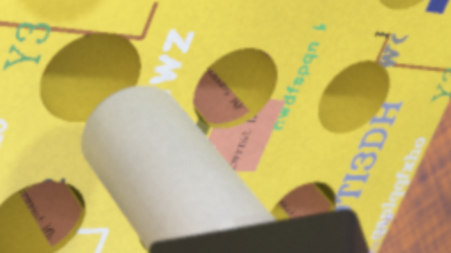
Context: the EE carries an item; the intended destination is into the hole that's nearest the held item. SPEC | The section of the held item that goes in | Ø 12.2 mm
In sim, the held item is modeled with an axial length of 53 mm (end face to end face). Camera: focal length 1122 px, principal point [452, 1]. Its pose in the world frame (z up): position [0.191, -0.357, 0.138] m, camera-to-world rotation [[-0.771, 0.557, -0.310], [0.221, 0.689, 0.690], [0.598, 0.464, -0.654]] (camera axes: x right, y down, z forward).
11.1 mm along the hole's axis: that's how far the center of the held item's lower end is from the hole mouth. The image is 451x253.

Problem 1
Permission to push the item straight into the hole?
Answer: Yes. It's lined up and straight, so push it straight in.

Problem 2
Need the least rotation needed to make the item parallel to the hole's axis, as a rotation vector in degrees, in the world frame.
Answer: [0, 0, 0]

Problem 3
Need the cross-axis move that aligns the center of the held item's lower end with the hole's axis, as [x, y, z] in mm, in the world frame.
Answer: [0.0, 0.0, 0.0]

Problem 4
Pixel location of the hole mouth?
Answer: [91, 78]

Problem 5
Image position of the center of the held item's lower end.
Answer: [128, 125]

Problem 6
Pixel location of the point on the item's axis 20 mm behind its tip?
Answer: [205, 227]

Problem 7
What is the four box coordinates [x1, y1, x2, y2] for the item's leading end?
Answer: [82, 86, 171, 164]

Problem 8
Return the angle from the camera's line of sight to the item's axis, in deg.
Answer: 42 degrees

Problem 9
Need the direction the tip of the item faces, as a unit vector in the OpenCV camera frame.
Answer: [-0.60, -0.47, 0.65]

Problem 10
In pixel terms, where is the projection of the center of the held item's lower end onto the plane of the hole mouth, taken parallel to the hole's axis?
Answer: [91, 78]

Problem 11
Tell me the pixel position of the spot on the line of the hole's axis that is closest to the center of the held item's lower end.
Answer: [128, 125]

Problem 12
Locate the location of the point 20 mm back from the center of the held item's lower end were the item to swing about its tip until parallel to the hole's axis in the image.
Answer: [205, 226]
